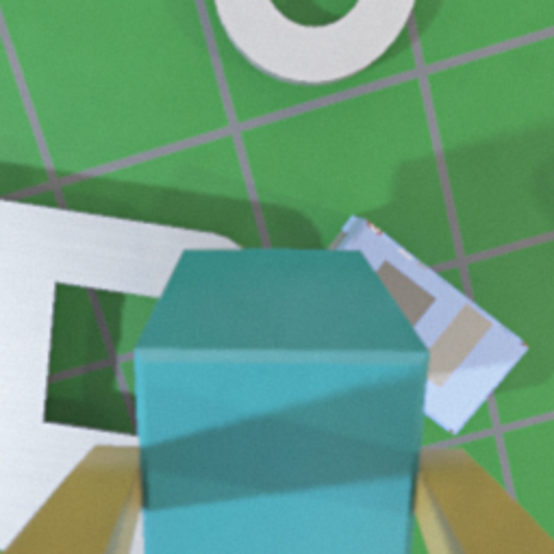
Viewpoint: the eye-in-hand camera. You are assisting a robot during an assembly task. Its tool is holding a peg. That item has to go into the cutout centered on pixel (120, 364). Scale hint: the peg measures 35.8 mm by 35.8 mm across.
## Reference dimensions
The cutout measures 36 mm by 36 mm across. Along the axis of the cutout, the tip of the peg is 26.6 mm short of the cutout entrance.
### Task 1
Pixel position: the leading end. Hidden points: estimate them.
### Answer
(270, 333)

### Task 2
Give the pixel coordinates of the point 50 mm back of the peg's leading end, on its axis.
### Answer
(275, 421)

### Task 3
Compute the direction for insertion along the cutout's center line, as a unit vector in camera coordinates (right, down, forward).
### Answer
[0.01, -0.27, 0.96]

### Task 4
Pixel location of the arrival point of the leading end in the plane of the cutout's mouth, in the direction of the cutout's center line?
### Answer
(267, 314)

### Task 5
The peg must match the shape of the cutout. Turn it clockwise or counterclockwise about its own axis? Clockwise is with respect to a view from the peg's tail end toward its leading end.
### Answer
clockwise

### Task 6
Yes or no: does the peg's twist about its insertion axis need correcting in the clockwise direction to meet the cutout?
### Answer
Yes

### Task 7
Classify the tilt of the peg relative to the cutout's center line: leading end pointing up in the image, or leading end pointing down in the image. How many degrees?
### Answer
up, 6 deg

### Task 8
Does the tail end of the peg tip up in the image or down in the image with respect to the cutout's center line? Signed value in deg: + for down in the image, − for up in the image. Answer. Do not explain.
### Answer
6

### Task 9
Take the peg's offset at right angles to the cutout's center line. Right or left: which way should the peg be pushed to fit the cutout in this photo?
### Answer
It should be pushed to the left.

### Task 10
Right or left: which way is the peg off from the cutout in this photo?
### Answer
It's off to the right.

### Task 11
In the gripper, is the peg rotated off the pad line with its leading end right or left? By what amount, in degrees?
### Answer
0 deg

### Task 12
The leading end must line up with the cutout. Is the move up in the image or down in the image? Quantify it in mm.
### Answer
down, 12 mm

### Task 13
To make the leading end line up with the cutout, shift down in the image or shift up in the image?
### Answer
down
